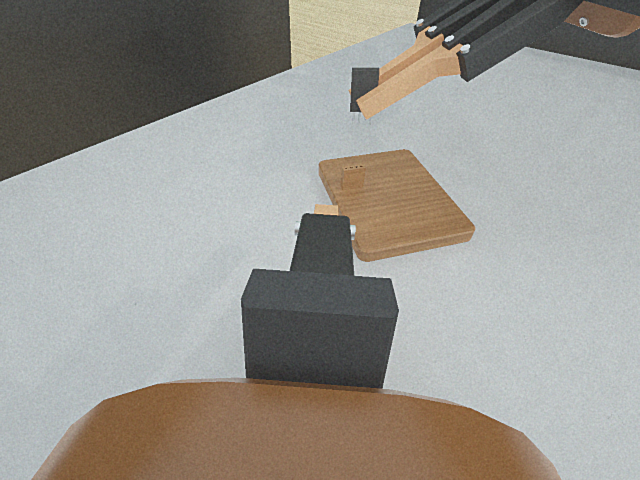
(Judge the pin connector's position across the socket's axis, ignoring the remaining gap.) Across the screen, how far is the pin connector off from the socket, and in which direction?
2.0 mm to the right
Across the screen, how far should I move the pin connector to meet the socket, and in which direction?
2.0 mm to the left
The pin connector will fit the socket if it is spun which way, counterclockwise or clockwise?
counterclockwise
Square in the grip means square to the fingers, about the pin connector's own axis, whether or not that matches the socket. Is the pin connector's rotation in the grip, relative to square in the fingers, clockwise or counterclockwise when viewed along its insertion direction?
Clockwise
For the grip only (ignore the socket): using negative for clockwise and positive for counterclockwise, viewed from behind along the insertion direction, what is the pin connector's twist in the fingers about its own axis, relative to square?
-20°
